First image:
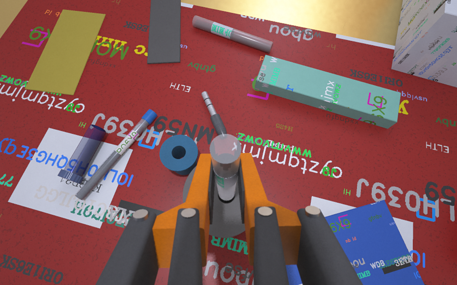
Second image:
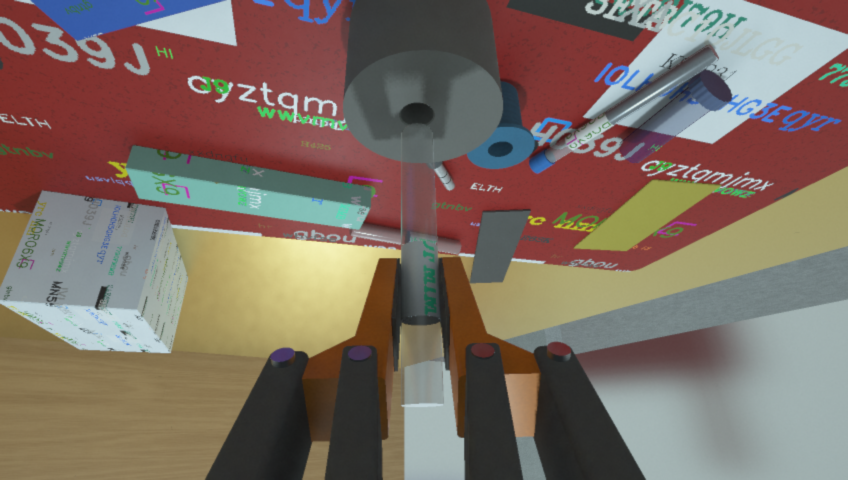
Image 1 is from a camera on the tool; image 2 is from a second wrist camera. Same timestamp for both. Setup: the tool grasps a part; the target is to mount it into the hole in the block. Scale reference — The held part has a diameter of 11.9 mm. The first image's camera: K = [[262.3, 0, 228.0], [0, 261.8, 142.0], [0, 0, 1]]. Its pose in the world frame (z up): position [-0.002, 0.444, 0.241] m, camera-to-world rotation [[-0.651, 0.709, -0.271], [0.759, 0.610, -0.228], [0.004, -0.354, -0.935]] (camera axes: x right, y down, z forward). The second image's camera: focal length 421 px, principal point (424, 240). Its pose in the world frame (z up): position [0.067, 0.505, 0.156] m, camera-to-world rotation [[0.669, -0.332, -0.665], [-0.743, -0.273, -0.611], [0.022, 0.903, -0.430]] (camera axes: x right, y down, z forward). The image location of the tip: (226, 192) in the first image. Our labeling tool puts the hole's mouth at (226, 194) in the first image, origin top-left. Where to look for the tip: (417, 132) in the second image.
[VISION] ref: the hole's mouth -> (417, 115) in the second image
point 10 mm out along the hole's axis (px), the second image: (417, 136)

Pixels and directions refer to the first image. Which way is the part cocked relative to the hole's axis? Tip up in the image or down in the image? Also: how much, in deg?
up, 0.1 degrees
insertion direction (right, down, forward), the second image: [-0.02, -0.90, 0.43]

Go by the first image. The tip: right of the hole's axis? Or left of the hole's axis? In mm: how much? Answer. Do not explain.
right, 0.1 mm

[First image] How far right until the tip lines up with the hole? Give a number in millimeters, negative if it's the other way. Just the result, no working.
-0.1
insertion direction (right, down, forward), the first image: [0.00, 0.35, 0.94]
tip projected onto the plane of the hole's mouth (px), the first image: (226, 194)
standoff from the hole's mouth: 8.2 mm
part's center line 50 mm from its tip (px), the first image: (226, 176)

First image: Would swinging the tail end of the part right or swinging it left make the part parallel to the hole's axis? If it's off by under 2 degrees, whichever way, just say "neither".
neither
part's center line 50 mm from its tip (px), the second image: (419, 255)
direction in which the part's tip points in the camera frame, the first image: [0.00, 0.35, 0.94]
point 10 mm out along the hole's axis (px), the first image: (226, 192)
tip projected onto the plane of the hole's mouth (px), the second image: (416, 115)
